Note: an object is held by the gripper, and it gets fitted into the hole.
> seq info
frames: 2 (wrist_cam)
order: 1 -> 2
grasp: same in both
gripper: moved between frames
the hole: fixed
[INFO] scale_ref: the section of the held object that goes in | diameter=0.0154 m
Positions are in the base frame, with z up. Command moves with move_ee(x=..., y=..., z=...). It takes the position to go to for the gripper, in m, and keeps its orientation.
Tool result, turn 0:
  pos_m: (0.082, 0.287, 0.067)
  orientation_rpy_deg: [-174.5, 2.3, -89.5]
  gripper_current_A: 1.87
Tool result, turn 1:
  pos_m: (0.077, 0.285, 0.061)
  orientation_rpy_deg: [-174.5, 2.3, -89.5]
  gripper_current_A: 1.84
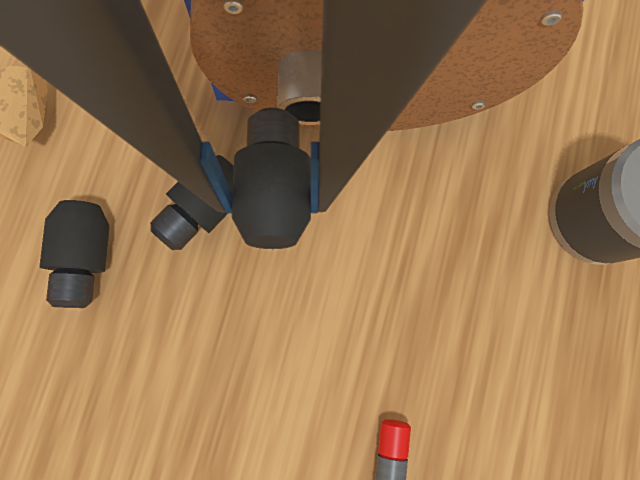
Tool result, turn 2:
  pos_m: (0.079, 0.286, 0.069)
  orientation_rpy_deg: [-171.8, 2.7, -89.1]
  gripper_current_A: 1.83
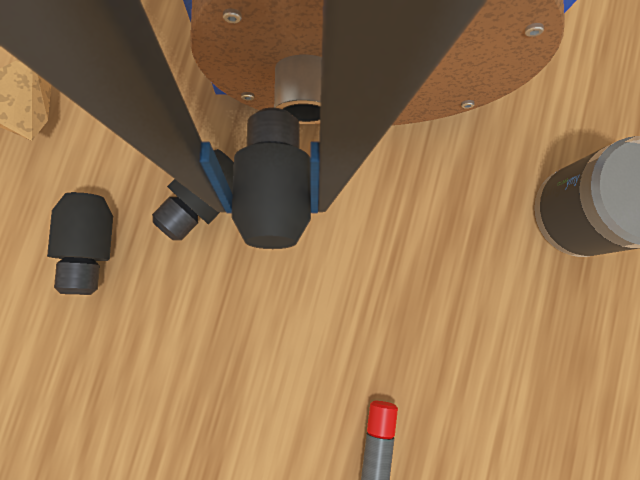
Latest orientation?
[-171.8, 2.7, -89.1]
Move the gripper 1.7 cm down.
move_ee(x=0.079, y=0.286, z=0.052)
